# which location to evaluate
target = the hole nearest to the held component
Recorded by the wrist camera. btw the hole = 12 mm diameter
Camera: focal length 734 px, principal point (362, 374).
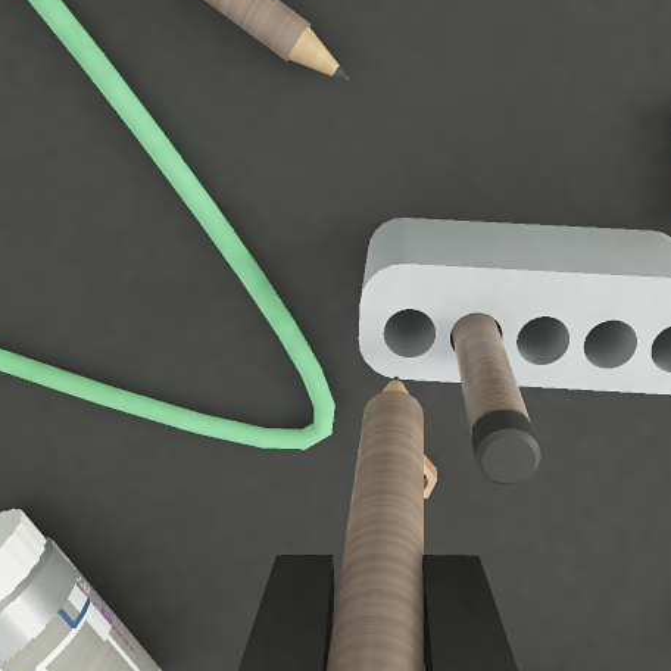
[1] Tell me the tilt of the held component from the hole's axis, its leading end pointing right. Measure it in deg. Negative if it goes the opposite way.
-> 2

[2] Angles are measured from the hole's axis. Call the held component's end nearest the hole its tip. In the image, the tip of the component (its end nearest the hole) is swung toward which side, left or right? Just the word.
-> right

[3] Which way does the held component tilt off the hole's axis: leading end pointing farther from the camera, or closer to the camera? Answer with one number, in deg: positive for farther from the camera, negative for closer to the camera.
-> -2

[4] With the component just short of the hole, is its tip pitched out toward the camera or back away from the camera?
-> Out toward the camera

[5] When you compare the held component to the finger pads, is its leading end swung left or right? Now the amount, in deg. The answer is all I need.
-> 3 degrees right

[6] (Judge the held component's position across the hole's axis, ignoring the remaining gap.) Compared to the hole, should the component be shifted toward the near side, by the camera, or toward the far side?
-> Toward the far side, 2 mm.

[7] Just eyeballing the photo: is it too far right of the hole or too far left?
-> It's too far left.

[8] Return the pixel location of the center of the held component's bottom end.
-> (396, 378)

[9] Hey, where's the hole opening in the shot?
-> (409, 333)

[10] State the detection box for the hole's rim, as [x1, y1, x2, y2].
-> [383, 309, 435, 357]

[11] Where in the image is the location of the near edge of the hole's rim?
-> (409, 309)

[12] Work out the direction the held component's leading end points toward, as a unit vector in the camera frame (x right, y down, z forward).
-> [0.07, -0.45, 0.89]

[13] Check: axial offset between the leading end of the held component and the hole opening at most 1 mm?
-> No

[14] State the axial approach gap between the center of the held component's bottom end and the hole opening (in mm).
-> 28

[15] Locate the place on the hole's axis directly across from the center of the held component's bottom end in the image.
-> (411, 385)

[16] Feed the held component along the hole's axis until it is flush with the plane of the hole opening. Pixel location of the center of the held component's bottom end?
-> (396, 327)

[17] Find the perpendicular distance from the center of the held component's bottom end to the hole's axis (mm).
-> 3
